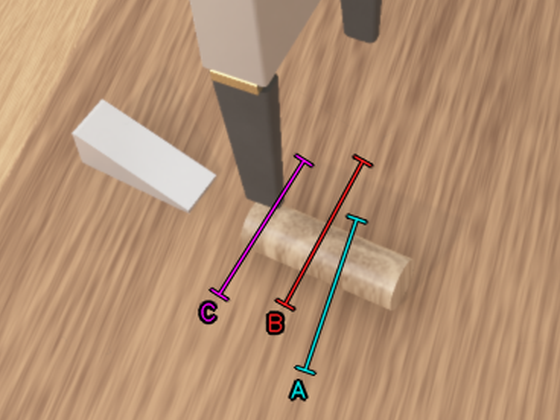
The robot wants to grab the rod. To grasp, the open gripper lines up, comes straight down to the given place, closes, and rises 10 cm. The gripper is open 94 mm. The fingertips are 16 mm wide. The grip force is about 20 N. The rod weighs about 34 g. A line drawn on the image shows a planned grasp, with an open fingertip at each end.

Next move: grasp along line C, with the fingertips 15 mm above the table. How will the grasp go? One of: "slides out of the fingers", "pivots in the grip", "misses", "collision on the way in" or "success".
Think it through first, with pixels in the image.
Open fingertips: (219, 294) and (304, 160)
Way in: clear.
The fingers overlap it by 14 mm from their tips.
Width at the pads: 28 mm
Once gripped, the pads press on it about 5° from head-on.
Weight: about 34 g
Center of mass: (327, 252), 39 mm horizontally from the middle of where it's gripped
The pads can hold that.
Answer: success
